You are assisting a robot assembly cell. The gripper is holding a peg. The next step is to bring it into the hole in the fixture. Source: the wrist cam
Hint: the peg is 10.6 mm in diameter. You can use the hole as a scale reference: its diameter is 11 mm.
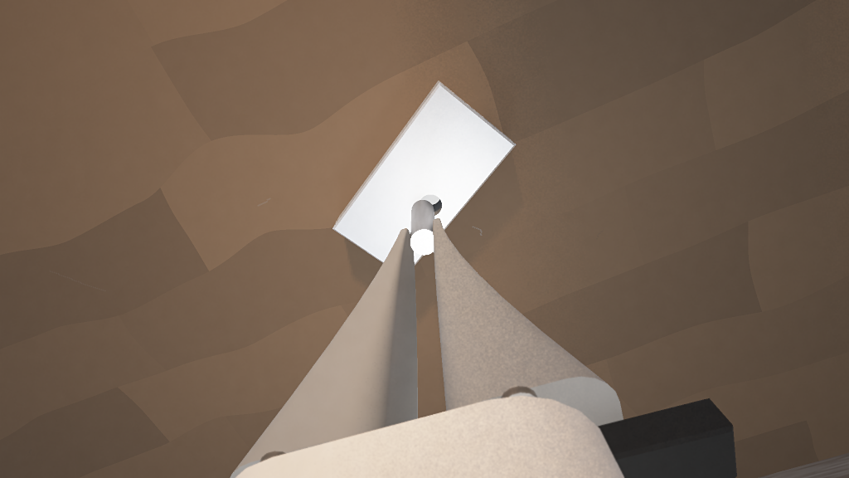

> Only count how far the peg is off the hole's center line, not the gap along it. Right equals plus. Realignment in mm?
4 mm
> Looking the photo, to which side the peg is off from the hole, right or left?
Left
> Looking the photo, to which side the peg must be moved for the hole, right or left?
Right
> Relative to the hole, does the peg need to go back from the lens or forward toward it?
Forward toward the lens, 2 mm.
